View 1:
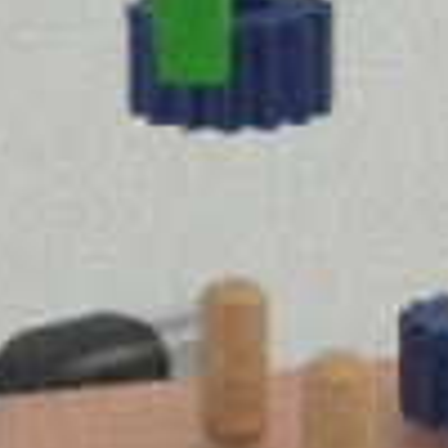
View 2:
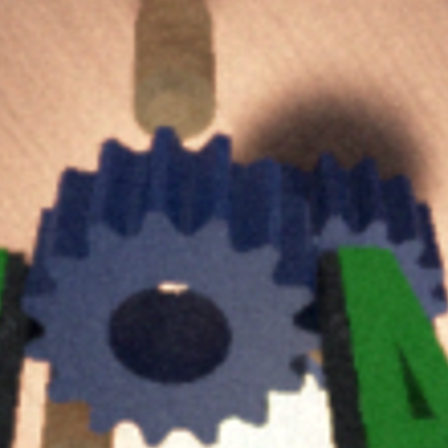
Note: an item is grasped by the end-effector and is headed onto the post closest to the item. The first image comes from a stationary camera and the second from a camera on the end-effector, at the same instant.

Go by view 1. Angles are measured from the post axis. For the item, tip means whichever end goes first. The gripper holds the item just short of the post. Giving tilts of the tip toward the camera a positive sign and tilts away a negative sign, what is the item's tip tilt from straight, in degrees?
-3°
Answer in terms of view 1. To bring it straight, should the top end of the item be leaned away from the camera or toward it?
Lean it 3 degrees away from the camera.
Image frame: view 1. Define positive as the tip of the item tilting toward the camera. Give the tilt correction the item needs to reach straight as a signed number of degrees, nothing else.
3
